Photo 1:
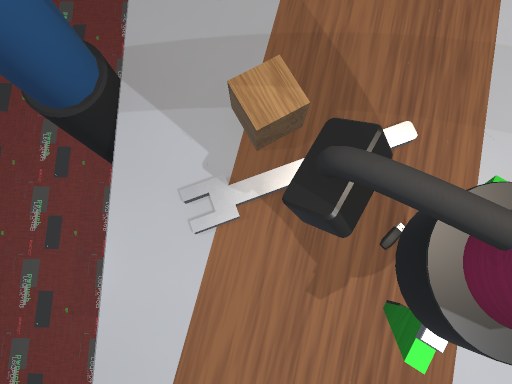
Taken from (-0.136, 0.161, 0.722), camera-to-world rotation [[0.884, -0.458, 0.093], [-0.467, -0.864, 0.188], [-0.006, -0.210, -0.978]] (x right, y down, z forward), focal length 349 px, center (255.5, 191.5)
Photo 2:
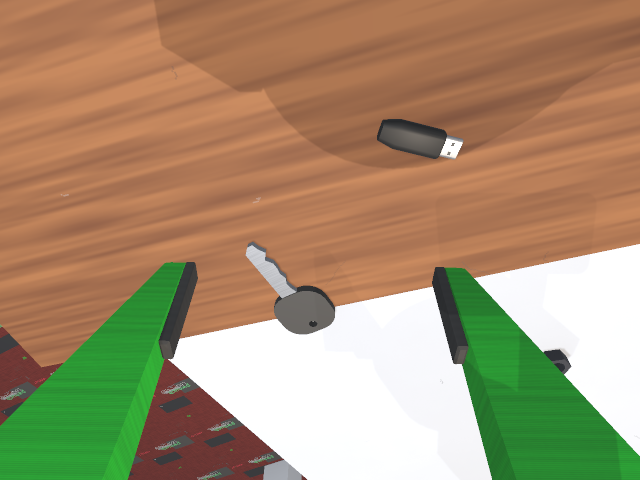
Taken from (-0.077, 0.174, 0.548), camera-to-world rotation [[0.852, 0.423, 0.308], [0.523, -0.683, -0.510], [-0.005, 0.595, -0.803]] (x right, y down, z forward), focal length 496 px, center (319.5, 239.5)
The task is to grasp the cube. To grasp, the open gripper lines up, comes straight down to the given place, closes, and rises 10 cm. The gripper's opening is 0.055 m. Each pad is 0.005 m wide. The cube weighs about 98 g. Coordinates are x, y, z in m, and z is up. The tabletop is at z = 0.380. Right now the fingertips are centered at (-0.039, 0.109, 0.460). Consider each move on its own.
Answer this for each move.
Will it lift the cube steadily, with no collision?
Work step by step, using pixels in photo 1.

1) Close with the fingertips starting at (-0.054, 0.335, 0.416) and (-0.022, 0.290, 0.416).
Open fingertips: (249, 65) and (300, 89)
Their height above the table: 0.036 m
Way in: clear.
The fingers overlap it by 0.019 m from their tips.
They meet a corner or a slope.
That's too steep for friction to hold.
Answer: No

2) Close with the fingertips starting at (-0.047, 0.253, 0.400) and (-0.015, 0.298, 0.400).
Open fingertips: (294, 138) and (300, 87)
Their height above the table: 0.020 m
Way in: clear.
The fingers overlap it by 0.034 m from their tips.
They meet a corner or a slope.
That's too steep for friction to hold.
Answer: No
